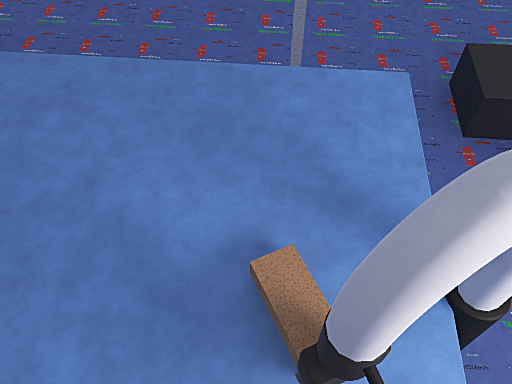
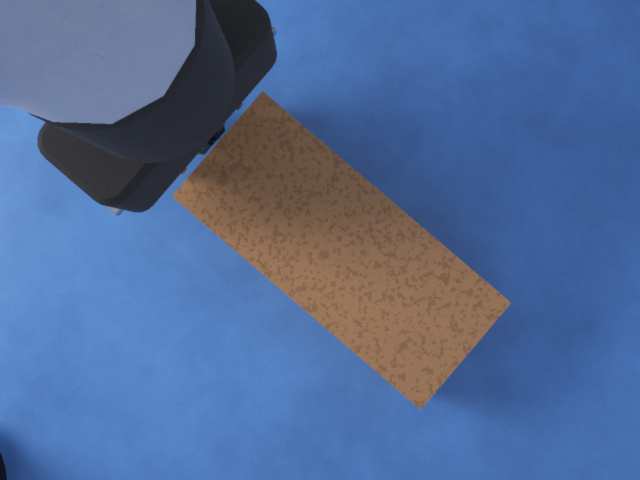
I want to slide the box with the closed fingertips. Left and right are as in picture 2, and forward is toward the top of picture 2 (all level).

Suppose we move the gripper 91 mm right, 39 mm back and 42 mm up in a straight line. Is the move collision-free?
No.
